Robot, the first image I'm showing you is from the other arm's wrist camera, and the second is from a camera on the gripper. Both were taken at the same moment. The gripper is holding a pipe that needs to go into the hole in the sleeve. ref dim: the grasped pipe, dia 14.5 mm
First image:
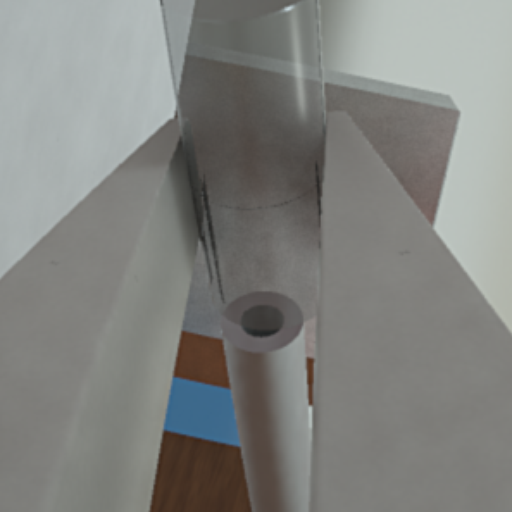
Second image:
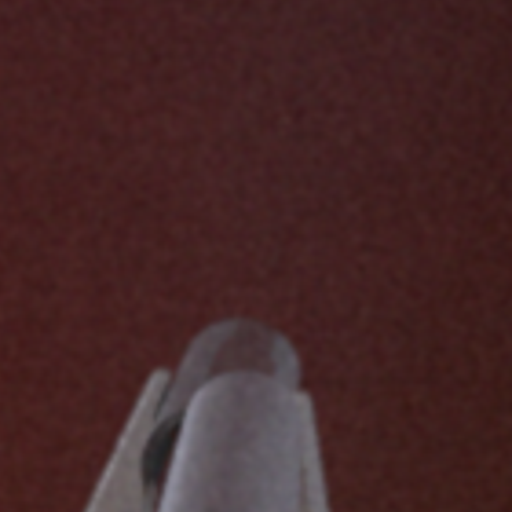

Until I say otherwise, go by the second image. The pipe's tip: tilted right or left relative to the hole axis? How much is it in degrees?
Left, 2°
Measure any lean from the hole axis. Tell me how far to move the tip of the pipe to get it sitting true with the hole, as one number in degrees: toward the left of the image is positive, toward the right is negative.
-2°
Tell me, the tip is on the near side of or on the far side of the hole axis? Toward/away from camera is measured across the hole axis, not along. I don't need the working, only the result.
Near side
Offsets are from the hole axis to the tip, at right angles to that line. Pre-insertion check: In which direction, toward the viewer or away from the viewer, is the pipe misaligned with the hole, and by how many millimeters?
Toward the viewer, 14.6 mm
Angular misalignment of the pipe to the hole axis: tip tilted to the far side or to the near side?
Far side
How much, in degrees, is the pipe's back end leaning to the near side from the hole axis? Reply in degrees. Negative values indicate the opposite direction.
+3
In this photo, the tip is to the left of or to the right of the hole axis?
Right
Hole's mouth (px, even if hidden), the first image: (273, 284)
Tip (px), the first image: (262, 320)
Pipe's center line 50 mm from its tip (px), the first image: (279, 474)
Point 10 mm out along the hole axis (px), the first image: (279, 332)
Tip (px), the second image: (243, 427)
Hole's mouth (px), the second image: (207, 469)
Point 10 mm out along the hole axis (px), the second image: (199, 494)
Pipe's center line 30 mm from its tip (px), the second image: (231, 502)
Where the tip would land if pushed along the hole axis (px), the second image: (259, 378)
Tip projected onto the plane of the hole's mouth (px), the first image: (247, 224)
